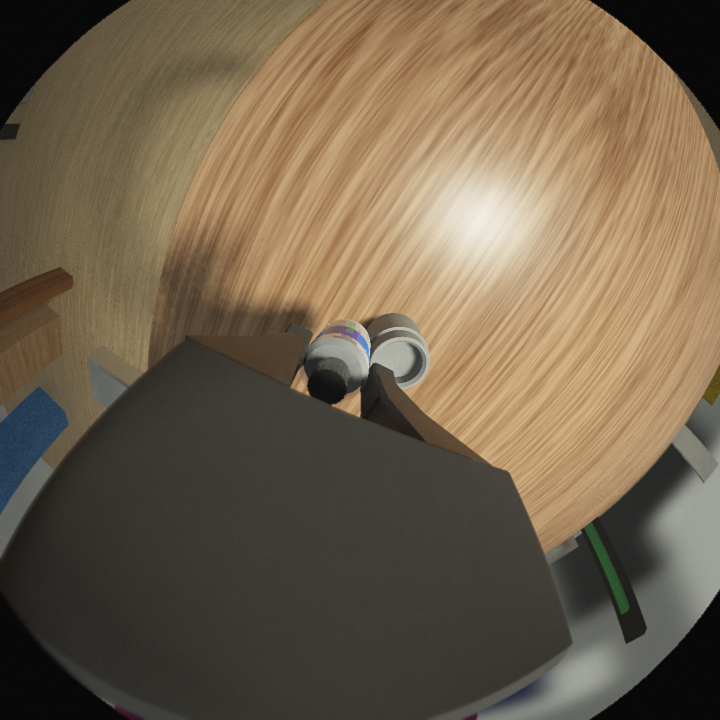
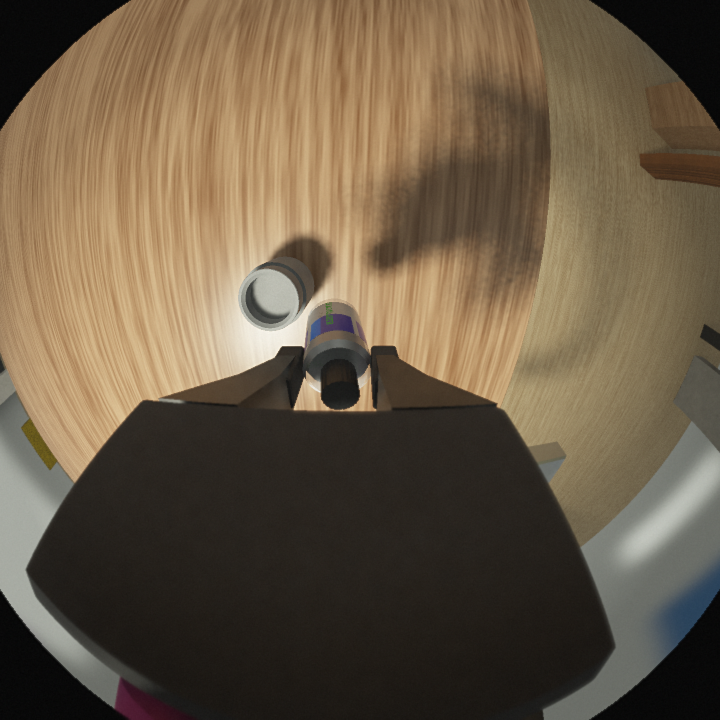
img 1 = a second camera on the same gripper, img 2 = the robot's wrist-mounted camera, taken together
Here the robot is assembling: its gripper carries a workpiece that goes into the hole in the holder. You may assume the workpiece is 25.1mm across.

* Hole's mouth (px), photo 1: (400, 365)
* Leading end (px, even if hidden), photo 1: (345, 342)
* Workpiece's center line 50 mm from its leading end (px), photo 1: (327, 384)
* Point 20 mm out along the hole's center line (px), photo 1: (405, 383)
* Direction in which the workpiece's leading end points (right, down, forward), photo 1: [0.06, -0.32, 0.94]
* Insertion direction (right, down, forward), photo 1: [-0.01, -0.47, 0.88]
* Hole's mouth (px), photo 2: (267, 301)
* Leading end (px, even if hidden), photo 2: (333, 321)
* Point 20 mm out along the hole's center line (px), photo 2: (254, 312)
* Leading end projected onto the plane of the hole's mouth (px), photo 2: (336, 308)
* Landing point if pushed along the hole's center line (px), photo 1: (346, 328)
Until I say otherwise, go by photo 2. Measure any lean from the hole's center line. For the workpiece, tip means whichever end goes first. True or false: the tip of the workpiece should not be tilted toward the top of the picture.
True
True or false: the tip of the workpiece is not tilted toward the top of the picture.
False
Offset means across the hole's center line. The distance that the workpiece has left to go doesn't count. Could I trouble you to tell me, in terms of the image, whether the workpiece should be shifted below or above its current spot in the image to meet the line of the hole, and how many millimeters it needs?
Above, 6 mm
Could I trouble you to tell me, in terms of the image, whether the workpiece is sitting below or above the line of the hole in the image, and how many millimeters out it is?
Below, 6 mm
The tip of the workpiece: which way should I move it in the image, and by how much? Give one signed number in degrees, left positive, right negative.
-7.6°
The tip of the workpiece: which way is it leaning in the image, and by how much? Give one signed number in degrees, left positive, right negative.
7.6°
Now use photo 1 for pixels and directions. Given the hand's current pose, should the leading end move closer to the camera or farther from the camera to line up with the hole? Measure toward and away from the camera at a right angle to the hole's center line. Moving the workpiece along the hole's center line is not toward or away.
Farther
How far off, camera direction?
28 mm too close to the camera.
